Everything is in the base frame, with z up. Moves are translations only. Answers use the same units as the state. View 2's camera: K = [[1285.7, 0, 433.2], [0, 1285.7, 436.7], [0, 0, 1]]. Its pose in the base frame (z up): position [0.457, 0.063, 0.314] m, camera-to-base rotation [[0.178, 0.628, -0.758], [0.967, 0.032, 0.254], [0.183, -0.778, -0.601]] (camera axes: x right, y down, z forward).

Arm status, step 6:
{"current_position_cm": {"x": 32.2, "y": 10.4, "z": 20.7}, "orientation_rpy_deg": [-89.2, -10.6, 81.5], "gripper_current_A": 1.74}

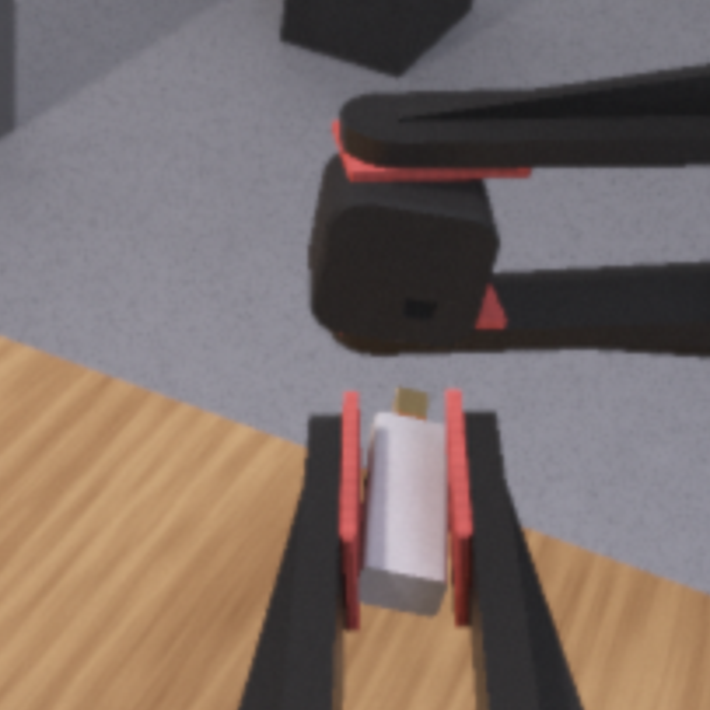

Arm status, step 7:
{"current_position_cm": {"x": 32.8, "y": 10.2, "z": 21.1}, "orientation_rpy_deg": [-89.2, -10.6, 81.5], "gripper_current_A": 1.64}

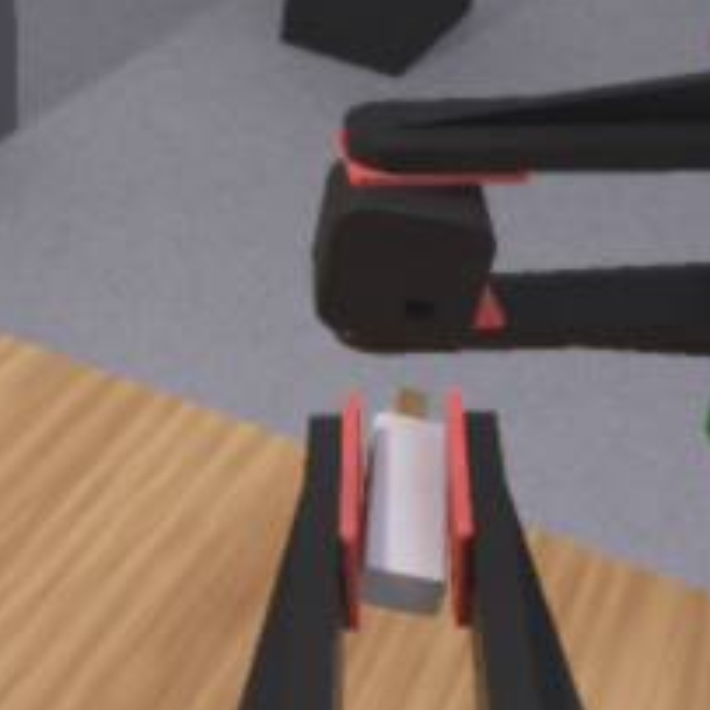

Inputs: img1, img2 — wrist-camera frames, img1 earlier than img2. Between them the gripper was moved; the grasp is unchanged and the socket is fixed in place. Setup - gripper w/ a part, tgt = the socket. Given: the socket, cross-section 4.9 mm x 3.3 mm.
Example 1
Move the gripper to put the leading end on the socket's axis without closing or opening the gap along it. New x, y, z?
{"x": 32.8, "y": 10.5, "z": 21.0}
